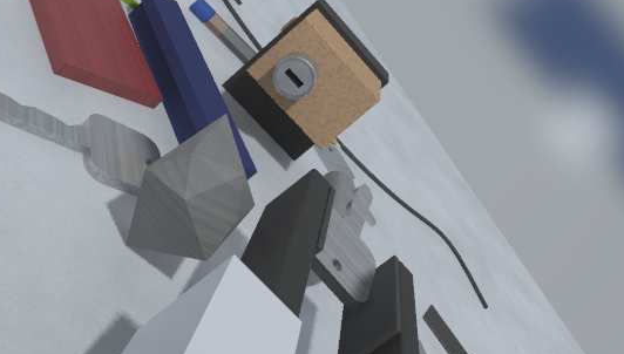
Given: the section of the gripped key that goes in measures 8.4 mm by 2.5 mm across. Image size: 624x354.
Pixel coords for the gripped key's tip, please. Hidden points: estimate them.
[364, 187]
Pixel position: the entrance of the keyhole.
[294, 78]
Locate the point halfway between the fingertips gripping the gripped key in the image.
[340, 241]
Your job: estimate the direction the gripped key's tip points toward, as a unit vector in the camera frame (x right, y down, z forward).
[0.12, -0.29, 0.95]
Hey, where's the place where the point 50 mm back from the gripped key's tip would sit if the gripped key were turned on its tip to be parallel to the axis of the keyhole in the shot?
[358, 257]
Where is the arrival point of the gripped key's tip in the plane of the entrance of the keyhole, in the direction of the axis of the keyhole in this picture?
[367, 155]
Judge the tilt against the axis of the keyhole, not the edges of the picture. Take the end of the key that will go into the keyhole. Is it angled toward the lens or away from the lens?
Toward the lens
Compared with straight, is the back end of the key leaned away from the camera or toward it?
Away from the camera
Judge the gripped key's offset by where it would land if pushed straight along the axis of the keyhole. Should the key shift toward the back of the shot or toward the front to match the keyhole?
Toward the front
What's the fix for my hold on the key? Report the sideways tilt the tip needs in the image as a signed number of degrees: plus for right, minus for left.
-7°
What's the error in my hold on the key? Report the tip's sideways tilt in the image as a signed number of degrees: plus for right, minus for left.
7°
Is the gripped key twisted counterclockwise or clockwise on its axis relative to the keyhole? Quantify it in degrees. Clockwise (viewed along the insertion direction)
clockwise, 1 degree
